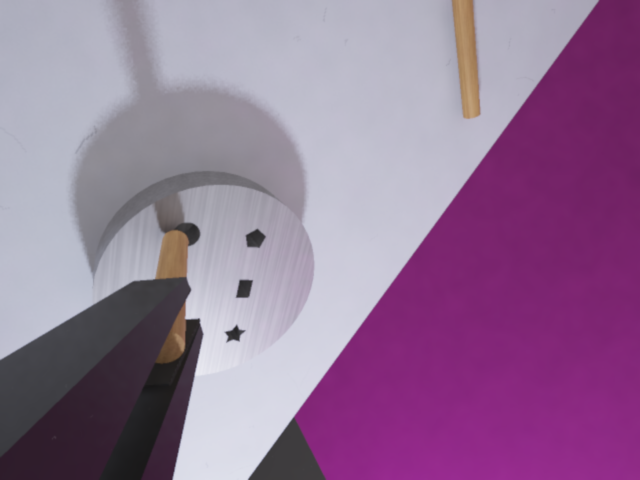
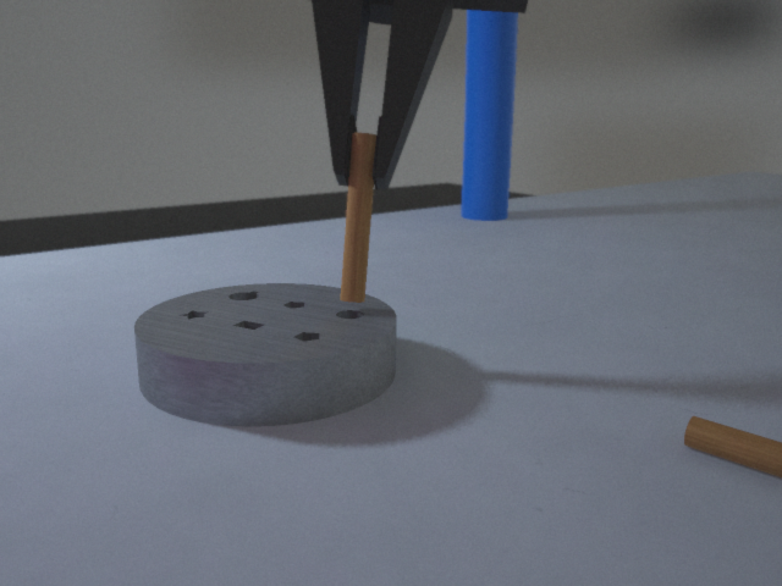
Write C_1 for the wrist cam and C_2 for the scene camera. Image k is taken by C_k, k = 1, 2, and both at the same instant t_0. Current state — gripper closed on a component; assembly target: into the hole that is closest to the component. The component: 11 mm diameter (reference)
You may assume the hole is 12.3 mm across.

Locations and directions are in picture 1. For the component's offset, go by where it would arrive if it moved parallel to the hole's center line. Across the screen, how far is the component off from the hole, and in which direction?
5.7 mm to the left

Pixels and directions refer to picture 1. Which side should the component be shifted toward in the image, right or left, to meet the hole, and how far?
Right, 5.7 mm

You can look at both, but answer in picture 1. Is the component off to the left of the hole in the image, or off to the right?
It's off to the left.

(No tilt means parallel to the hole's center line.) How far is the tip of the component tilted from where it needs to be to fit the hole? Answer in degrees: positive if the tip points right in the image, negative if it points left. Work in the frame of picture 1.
+9°

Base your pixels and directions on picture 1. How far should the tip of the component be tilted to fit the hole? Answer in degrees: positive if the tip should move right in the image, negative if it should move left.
-9°

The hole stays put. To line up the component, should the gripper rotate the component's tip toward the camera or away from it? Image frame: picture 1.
Rotate the tip 4° toward the camera.

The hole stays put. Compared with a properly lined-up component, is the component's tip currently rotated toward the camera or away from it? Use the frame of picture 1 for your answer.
The tip is rotated 4° away from the camera.
